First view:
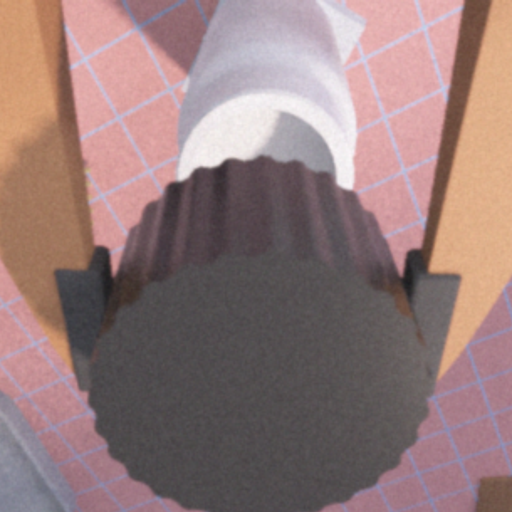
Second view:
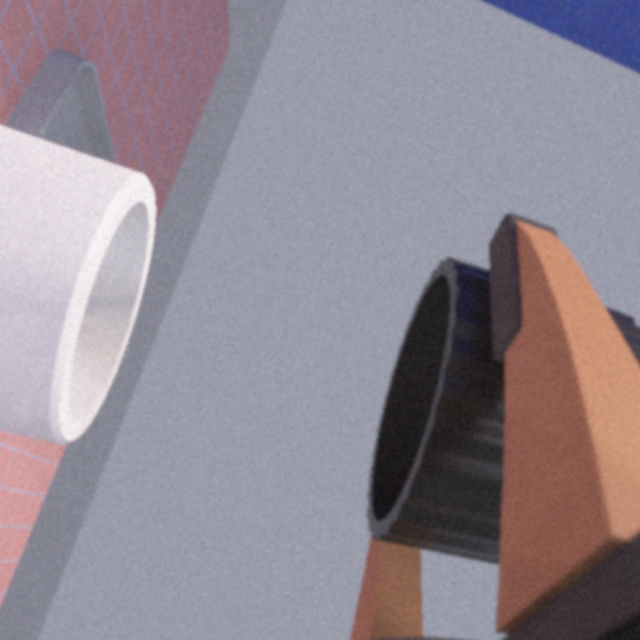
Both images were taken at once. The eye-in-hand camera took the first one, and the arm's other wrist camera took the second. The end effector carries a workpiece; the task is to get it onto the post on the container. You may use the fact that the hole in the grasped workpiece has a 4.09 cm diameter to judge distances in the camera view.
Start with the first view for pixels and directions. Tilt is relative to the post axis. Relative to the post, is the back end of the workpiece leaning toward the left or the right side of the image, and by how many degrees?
Toward the right side, 3 degrees
